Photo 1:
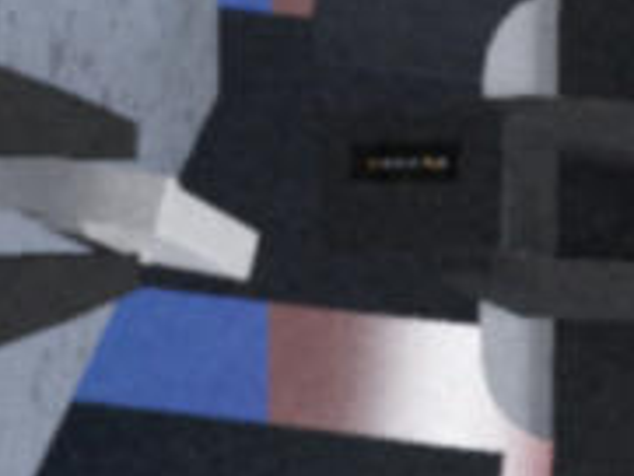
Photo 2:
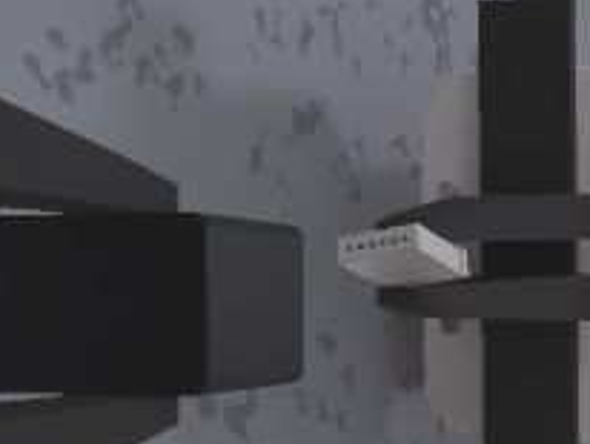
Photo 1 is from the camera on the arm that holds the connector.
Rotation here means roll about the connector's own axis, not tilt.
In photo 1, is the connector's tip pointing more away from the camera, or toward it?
Away
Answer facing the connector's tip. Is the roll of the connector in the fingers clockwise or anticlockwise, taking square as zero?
Anticlockwise
